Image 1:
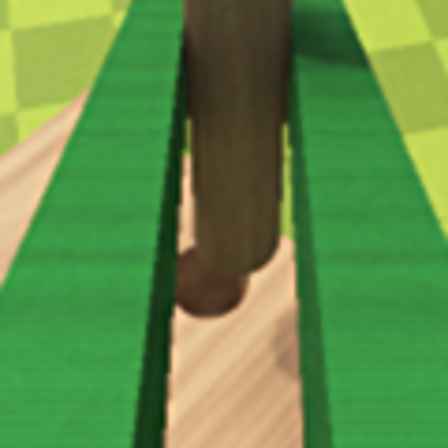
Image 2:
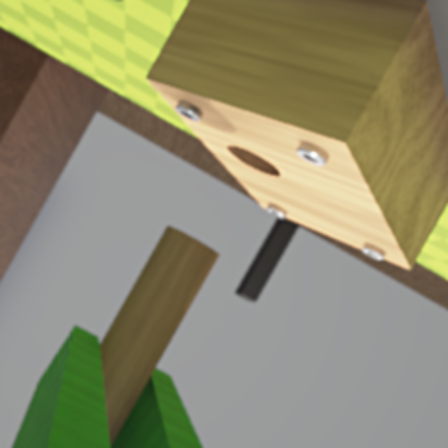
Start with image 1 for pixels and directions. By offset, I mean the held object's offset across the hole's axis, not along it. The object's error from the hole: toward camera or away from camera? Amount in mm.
Toward camera, 4.1 mm.

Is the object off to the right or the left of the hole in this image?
The right

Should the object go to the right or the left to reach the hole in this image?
The left

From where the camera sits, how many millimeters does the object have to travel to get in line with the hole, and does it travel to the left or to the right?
3.2 mm, to the left
